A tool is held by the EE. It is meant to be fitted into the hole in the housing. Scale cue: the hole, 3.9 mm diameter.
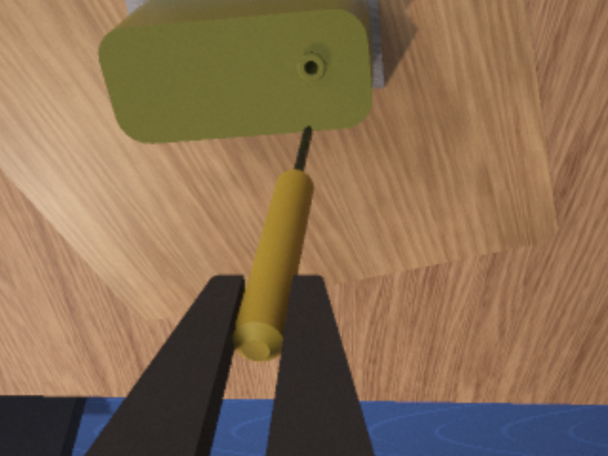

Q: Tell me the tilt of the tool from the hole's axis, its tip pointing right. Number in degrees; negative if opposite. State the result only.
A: +1
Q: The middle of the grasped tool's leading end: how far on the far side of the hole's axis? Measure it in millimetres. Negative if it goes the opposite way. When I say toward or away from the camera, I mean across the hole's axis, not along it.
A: +6.0
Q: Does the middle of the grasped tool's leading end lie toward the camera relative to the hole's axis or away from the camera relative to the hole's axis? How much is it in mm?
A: away, 6.0 mm
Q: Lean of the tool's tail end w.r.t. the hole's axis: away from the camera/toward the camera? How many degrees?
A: away, 2 degrees
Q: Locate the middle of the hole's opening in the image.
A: (311, 68)
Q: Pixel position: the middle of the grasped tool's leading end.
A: (309, 125)
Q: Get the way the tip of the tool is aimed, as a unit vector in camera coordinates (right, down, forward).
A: [0.04, -0.57, 0.82]
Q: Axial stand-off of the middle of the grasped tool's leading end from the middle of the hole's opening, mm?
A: 25.7 mm
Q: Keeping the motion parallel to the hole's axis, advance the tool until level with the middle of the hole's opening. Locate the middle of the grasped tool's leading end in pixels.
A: (316, 91)
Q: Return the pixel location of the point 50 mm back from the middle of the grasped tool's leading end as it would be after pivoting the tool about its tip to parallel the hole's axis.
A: (289, 223)
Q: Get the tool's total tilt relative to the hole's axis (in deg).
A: 2 degrees
